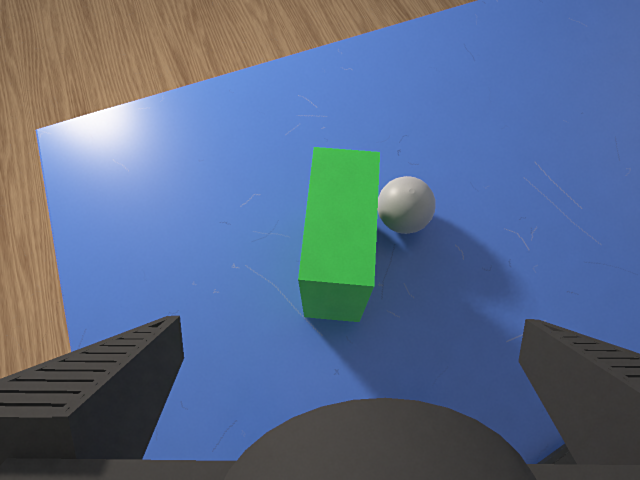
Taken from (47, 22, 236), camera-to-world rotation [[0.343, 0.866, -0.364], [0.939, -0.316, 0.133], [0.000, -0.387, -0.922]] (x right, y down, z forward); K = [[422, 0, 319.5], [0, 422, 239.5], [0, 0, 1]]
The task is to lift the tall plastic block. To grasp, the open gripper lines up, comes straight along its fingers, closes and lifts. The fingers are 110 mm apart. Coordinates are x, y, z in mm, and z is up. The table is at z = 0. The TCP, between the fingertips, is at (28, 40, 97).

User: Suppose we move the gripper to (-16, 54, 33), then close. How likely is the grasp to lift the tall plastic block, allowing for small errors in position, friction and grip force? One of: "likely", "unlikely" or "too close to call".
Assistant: likely

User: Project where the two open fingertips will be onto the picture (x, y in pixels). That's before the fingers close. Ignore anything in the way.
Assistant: (228, 265) and (445, 267)

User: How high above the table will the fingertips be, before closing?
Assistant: 33 mm
